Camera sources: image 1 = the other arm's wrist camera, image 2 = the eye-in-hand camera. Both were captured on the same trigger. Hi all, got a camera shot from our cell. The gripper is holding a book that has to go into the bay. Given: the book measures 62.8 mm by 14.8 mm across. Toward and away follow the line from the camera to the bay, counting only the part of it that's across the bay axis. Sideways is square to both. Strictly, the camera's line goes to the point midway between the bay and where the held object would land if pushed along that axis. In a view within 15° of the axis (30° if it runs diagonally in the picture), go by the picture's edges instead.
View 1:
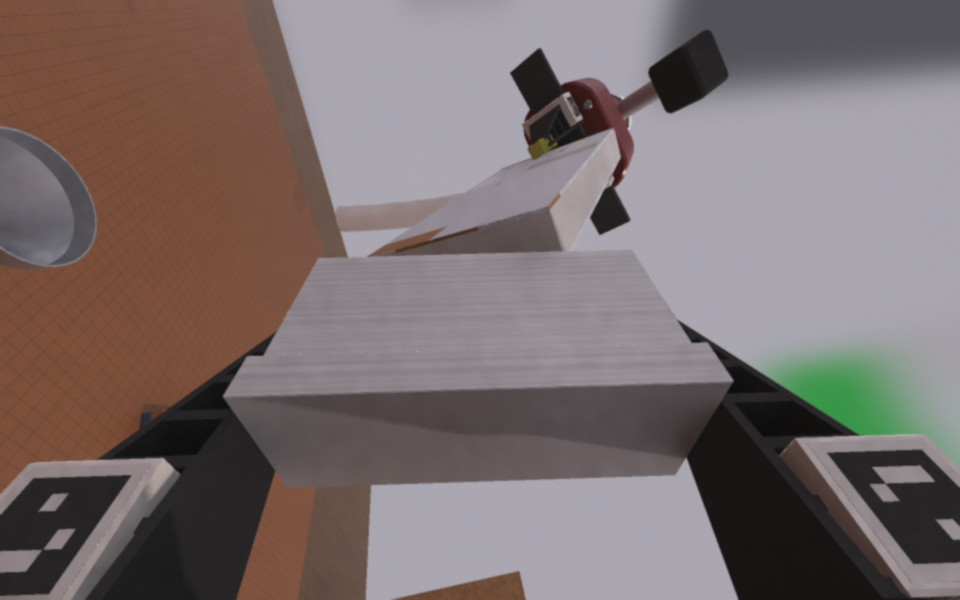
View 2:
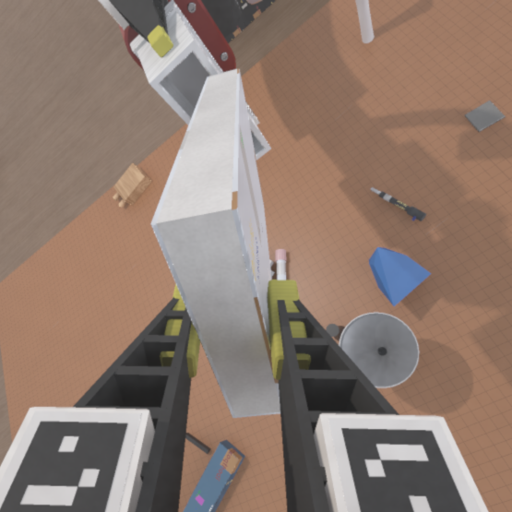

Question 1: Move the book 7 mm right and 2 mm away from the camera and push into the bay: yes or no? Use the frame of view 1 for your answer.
No. Tilt the book's rear end 25 degrees left and 5 degrees toward the camera, pivoting on its tip. Twist it 24 degrees counterclockwise, as seen from its rear end. Then make that move, and slide it straight in.

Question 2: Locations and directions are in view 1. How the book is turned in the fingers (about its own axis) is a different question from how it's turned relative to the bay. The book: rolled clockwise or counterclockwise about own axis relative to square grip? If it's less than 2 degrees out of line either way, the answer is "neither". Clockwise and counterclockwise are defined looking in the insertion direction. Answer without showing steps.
Counterclockwise

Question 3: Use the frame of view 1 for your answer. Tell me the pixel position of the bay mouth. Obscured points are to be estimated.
x=476, y=296

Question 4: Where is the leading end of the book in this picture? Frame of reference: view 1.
x=451, y=261

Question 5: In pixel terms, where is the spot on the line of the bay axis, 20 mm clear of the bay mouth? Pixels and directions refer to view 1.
x=475, y=255

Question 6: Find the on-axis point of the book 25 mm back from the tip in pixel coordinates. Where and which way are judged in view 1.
x=485, y=230

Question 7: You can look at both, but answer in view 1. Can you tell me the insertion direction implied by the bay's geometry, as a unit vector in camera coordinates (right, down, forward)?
[0.02, 0.63, -0.78]

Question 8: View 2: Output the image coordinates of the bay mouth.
x=218, y=120

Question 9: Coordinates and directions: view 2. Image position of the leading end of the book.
x=237, y=142

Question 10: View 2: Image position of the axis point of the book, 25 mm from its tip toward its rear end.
x=237, y=160

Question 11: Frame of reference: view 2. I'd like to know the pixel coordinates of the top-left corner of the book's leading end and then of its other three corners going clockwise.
x=207, y=76, x=239, y=68, x=262, y=195, x=236, y=200

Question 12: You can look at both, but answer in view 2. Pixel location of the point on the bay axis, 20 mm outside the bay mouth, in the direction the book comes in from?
x=231, y=143

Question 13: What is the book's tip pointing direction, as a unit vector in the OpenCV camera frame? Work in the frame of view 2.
[0.03, -0.63, 0.78]

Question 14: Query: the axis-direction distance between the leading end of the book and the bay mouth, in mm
14 mm

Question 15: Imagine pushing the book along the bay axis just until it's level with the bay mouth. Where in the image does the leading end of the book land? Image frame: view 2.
x=229, y=126

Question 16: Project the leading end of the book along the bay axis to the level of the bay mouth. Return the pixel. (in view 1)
x=449, y=291
